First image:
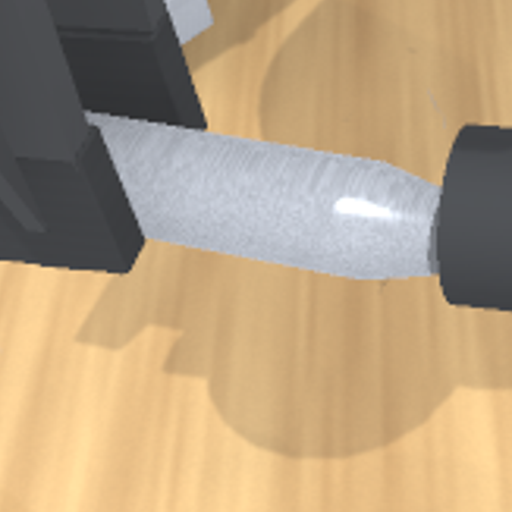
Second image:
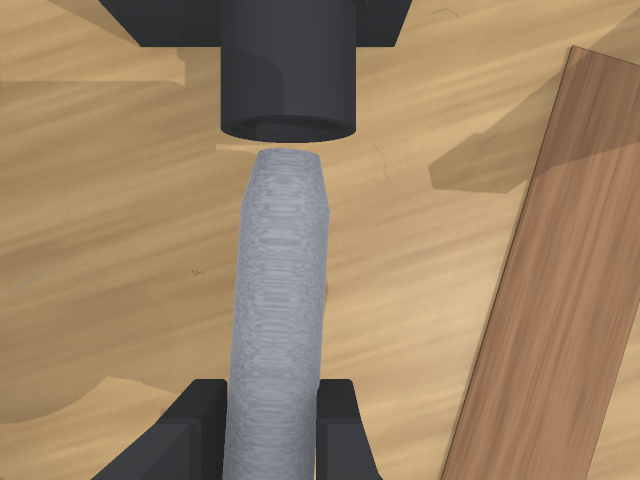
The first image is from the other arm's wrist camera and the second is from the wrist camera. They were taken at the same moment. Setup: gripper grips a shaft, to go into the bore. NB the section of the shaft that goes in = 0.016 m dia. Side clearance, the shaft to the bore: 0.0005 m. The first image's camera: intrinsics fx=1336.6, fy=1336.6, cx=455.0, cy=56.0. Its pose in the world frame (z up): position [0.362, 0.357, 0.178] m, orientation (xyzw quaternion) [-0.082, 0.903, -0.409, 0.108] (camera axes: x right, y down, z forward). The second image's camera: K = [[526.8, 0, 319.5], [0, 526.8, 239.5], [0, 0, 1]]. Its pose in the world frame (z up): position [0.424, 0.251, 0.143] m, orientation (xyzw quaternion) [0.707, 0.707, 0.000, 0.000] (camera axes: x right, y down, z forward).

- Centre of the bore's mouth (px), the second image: [288, 130]
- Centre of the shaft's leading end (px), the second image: [288, 155]
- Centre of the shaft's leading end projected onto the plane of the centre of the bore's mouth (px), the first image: [467, 235]
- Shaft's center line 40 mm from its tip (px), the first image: [170, 183]
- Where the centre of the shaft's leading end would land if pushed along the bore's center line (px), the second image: [288, 136]
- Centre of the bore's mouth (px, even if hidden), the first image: [462, 213]
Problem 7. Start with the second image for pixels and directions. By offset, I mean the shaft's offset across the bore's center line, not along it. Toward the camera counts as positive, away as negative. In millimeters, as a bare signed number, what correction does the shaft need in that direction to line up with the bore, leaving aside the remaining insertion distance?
4
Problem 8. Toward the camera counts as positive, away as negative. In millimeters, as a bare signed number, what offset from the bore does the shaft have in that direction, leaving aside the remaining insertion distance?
-4
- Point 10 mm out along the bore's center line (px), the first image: [388, 206]
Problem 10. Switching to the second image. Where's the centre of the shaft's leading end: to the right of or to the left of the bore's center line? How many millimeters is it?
0 mm
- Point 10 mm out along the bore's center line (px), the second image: [288, 188]
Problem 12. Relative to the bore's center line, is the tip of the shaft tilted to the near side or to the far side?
Far side
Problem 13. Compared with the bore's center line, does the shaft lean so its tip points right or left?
Right
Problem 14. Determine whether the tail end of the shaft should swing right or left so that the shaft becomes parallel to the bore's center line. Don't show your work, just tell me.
Right
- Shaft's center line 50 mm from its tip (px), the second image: [271, 434]
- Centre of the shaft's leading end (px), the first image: [441, 233]
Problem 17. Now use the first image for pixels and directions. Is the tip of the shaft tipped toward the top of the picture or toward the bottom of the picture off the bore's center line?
Down
